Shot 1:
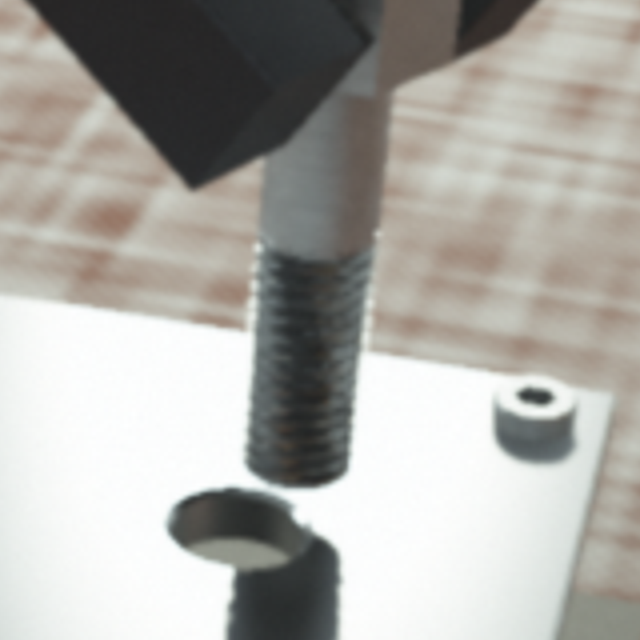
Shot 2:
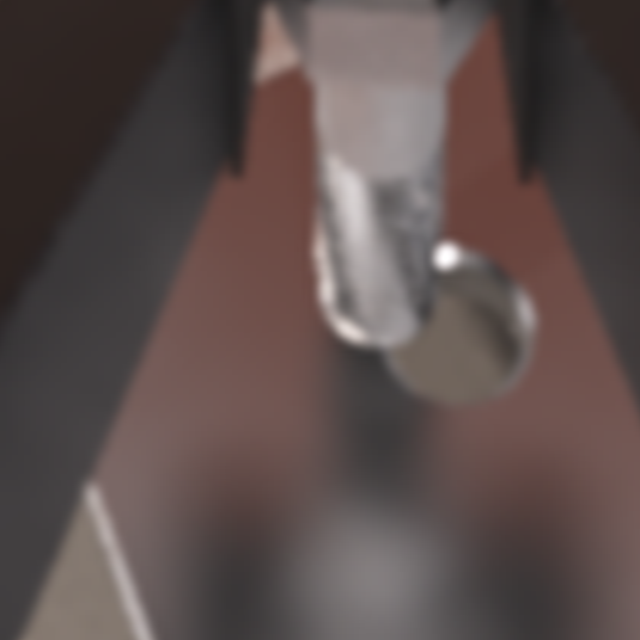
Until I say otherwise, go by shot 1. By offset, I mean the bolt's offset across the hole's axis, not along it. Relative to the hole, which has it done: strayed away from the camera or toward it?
away
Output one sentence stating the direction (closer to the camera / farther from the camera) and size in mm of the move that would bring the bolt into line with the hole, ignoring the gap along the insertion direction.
Move it 4 mm closer to the camera.
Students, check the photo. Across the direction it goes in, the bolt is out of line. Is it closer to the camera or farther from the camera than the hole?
Farther
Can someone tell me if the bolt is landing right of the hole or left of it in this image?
It's landing right of it.
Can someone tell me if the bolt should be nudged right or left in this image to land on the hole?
It should be nudged left.
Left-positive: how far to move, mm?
3 mm
